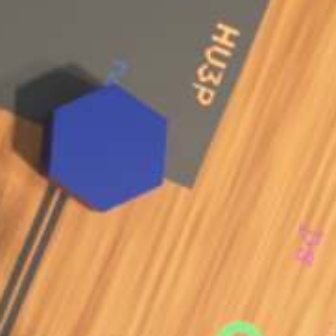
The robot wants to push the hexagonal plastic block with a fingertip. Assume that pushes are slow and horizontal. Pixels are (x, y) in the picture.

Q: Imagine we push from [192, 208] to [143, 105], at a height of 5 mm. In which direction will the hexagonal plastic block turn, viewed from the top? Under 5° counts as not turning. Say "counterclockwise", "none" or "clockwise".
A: counterclockwise
